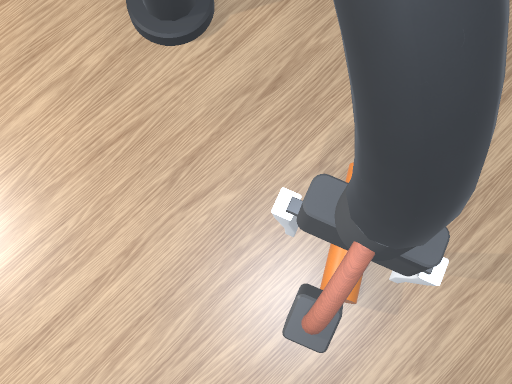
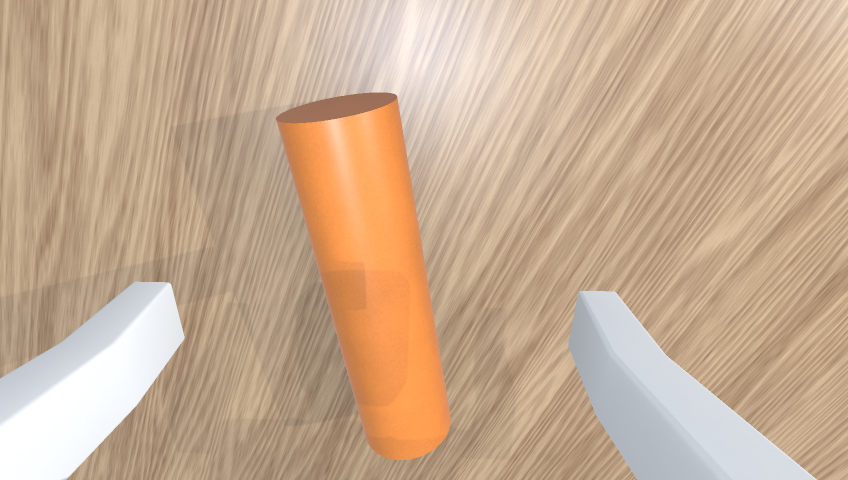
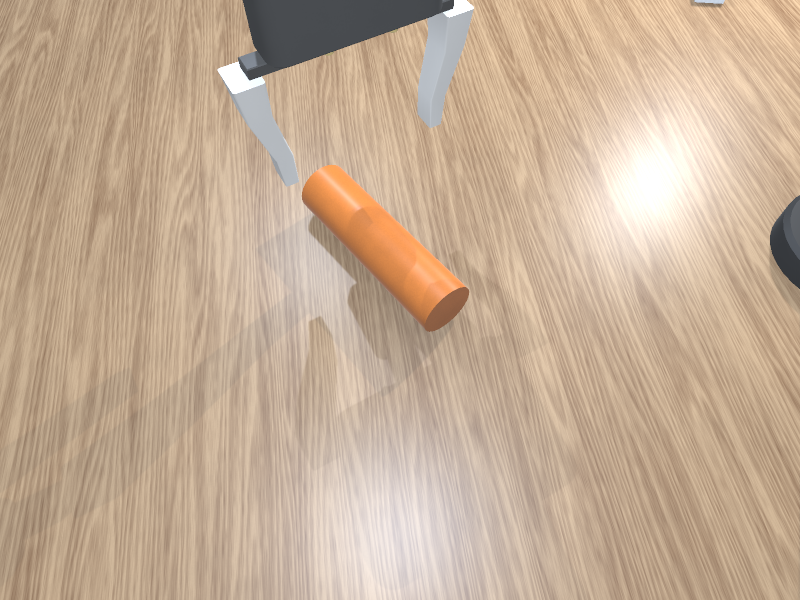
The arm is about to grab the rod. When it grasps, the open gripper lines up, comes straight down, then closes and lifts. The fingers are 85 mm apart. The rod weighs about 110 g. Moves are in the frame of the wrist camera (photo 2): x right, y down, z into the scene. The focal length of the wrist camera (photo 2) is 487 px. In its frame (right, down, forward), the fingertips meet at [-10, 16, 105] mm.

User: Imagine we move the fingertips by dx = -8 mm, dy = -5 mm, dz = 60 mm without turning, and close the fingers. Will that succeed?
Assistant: Yes.

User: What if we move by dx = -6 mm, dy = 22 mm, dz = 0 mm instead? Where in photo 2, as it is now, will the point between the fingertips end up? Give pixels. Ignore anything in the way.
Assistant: [349, 420]

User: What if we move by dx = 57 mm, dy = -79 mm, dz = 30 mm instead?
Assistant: [591, 14]

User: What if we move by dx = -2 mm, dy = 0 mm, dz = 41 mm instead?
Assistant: [381, 294]

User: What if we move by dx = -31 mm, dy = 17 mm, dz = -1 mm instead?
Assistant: [228, 395]

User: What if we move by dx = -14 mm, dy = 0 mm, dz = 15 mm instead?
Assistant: [325, 305]

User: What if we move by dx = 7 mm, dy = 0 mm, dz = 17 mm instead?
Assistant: [408, 305]
